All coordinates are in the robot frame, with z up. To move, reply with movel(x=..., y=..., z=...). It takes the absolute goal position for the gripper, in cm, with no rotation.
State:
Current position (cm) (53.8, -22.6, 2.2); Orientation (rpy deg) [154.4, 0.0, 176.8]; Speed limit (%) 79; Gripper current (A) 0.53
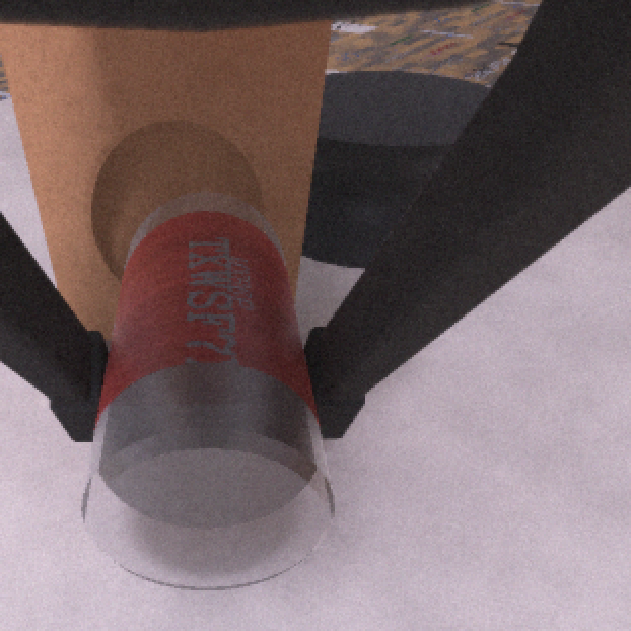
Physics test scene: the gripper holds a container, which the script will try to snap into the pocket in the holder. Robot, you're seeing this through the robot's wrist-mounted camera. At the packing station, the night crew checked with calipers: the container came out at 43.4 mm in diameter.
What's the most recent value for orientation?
[154.4, 0.0, 176.8]

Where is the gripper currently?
(53.8, -22.6, 2.2)
